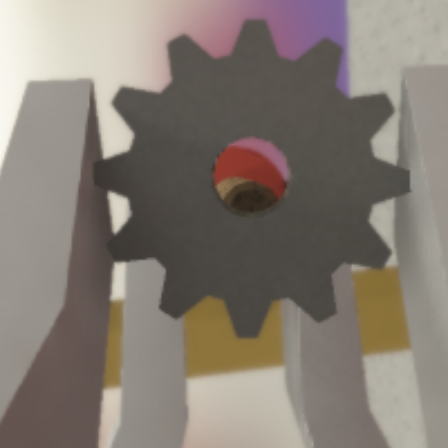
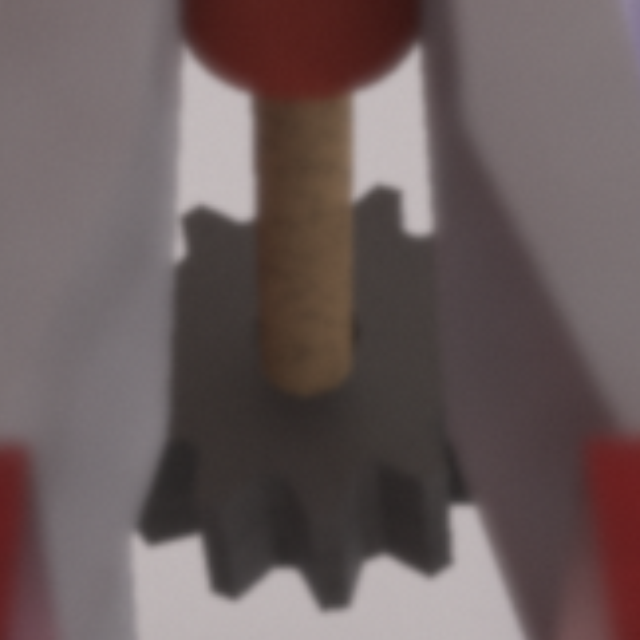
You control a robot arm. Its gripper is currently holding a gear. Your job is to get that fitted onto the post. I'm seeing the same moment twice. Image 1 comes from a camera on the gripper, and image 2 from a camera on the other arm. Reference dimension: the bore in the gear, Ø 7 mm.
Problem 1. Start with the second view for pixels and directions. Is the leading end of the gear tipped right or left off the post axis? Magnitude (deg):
4° left

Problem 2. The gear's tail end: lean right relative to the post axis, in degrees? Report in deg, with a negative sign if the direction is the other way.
4

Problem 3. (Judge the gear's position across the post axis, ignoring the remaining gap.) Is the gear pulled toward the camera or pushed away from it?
pushed

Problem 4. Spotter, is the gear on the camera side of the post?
No

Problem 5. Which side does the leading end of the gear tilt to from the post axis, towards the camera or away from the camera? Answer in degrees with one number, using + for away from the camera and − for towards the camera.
0

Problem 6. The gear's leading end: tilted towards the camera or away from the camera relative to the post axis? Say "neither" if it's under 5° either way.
neither
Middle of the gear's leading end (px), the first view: (251, 175)
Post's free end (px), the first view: (251, 211)
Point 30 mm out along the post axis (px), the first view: (281, 229)
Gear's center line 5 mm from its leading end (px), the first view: (251, 176)
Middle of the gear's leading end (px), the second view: (304, 333)
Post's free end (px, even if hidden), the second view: (305, 365)
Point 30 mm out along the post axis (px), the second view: (309, 636)
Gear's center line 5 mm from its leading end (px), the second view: (310, 383)
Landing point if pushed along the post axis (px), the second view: (304, 321)
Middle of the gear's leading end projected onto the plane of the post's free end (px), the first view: (250, 174)

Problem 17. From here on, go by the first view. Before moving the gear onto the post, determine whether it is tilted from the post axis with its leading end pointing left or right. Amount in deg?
4° right

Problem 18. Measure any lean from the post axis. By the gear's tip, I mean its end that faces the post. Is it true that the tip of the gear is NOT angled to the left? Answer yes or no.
yes
